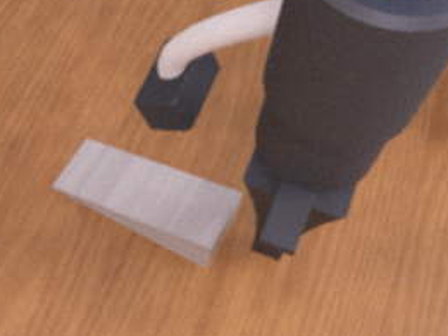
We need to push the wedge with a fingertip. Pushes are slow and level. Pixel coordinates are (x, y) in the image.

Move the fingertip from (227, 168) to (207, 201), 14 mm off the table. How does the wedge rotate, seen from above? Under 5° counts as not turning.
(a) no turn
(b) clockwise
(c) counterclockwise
b

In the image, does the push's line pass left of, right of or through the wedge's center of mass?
Right of it

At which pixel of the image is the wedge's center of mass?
(164, 204)

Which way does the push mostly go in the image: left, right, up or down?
down
